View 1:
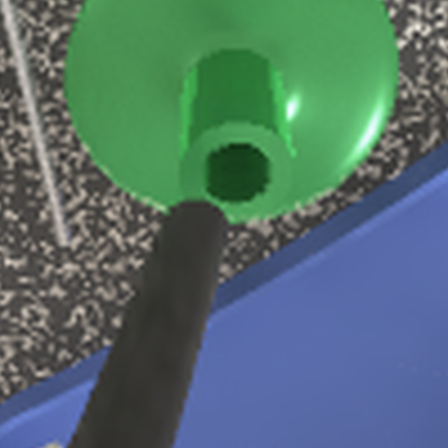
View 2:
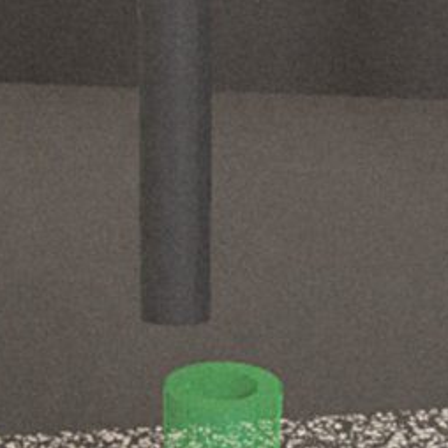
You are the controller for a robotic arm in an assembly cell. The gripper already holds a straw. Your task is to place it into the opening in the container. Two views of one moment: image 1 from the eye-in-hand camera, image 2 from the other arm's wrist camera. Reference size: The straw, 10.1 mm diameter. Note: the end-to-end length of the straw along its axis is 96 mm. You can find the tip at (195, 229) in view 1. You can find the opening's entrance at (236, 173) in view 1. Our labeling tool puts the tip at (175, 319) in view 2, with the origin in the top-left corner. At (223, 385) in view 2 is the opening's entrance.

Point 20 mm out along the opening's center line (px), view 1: (239, 237)
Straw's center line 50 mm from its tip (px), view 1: (141, 390)
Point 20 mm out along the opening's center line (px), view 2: (227, 258)
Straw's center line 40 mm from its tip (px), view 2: (175, 32)
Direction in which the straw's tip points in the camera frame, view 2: [-0.03, 0.97, 0.23]
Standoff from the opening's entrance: 10.6 mm
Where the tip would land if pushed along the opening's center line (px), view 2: (174, 385)
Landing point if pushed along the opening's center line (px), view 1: (196, 196)

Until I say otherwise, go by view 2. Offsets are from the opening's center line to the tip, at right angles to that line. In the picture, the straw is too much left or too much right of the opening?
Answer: Too much left

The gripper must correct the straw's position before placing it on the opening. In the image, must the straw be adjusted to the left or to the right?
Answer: To the right

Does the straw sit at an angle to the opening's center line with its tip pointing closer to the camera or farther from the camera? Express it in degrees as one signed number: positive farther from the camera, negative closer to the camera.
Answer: -10

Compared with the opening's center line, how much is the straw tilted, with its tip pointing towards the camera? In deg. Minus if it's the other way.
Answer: +10

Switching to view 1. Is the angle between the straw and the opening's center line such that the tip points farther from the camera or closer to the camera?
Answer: Farther

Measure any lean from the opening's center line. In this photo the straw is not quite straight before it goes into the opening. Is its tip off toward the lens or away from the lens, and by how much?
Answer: Away from the lens, 8°
